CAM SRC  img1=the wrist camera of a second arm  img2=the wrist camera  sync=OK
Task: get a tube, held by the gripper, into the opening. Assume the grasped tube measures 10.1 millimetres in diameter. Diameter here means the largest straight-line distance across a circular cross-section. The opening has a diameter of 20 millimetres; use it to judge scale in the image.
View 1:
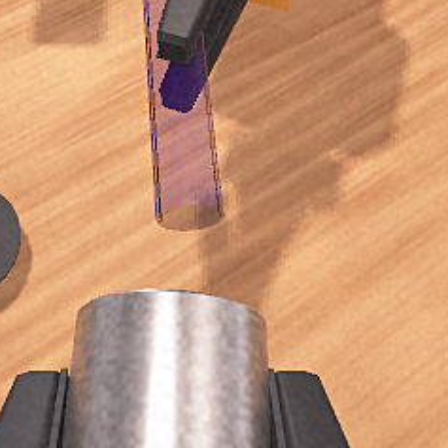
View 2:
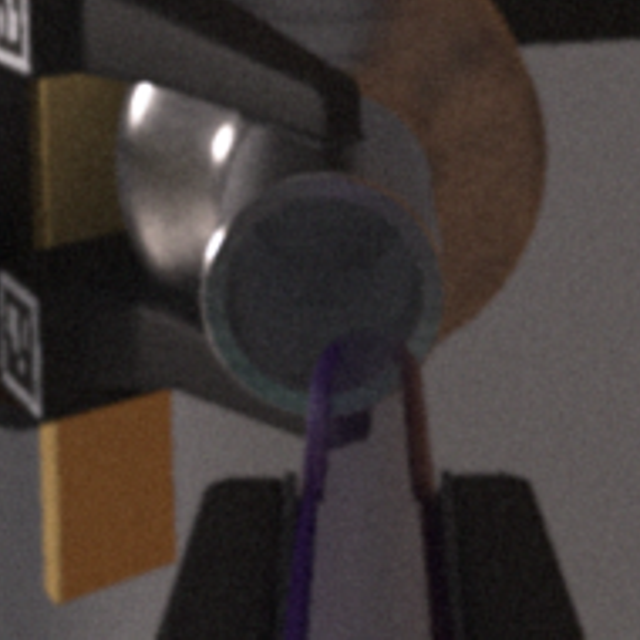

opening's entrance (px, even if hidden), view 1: (171, 319)
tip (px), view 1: (189, 217)
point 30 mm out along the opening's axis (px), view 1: (180, 116)
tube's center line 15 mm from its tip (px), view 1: (181, 126)
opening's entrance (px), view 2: (324, 296)
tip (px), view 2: (367, 388)
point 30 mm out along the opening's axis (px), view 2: (315, 454)
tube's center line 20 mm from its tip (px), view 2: (368, 486)
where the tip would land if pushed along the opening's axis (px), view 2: (366, 314)
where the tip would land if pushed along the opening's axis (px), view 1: (186, 329)
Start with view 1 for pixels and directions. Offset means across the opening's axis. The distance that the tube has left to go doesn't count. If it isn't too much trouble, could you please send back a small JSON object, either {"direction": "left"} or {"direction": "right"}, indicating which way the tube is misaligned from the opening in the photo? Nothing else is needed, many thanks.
{"direction": "right"}
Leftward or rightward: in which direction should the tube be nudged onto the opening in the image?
Leftward
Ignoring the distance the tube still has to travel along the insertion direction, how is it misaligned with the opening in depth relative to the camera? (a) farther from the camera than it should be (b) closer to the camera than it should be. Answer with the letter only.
a
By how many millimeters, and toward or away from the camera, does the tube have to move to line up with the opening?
4.1 mm toward the camera.
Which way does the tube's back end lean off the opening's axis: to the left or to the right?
left
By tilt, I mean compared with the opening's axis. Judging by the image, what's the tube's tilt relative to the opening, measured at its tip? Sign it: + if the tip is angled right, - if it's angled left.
6.5°
